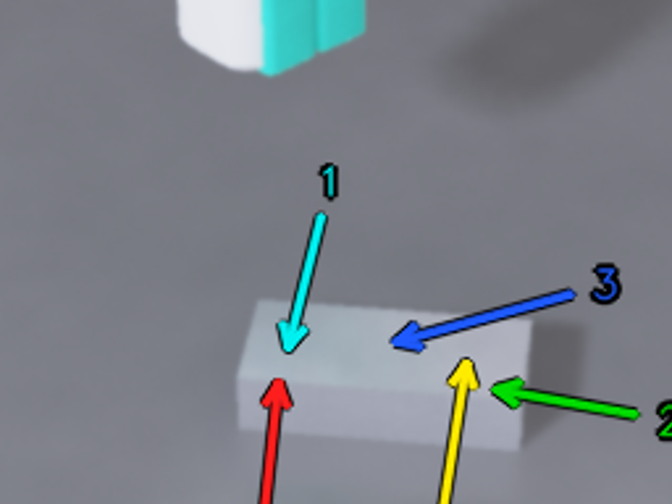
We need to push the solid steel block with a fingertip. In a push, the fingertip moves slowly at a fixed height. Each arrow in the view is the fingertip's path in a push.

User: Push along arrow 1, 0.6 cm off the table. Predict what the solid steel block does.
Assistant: It slides, and turns counterclockwise by about 40° (seen from above).
